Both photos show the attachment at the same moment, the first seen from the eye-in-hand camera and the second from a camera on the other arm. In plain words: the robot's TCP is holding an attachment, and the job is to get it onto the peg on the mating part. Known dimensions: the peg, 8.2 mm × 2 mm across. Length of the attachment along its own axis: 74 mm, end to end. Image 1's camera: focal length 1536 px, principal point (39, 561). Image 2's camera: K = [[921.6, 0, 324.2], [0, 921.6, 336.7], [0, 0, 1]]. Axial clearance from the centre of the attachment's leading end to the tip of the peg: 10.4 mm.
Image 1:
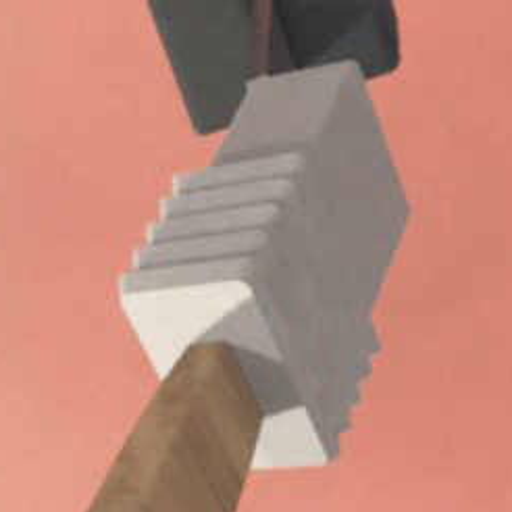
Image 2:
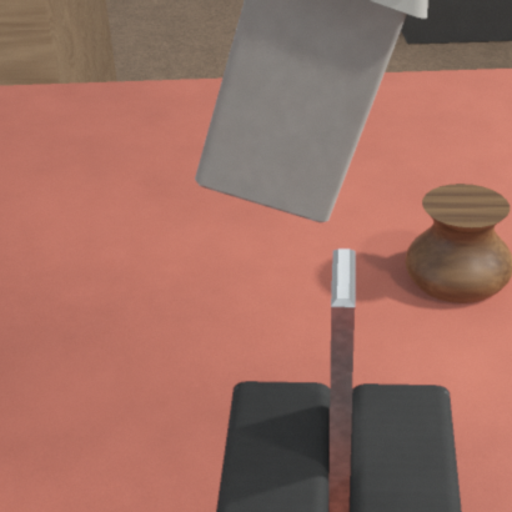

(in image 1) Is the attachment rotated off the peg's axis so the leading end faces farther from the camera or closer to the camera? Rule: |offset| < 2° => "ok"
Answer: closer

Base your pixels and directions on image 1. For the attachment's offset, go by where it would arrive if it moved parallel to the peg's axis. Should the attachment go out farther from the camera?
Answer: Yes

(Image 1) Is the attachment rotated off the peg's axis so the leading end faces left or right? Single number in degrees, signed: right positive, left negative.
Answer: 15

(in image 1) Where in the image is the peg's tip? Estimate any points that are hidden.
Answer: (269, 120)

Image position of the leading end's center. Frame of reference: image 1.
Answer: (333, 147)

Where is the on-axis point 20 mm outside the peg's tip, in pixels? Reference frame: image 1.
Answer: (262, 222)

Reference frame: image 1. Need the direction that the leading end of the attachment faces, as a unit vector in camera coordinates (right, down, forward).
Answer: [0.38, -0.75, 0.55]

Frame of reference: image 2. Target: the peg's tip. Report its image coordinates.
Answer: (343, 272)

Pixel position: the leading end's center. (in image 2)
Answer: (266, 161)

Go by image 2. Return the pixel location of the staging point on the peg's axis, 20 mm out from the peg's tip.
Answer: (348, 39)

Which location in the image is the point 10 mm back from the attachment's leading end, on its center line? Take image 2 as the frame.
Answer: (307, 36)

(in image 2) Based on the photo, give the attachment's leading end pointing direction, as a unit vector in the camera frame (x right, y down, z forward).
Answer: [-0.32, 0.79, 0.53]

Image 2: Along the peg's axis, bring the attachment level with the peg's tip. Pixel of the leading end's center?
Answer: (271, 271)

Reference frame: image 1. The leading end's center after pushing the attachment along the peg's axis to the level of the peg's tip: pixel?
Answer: (332, 98)
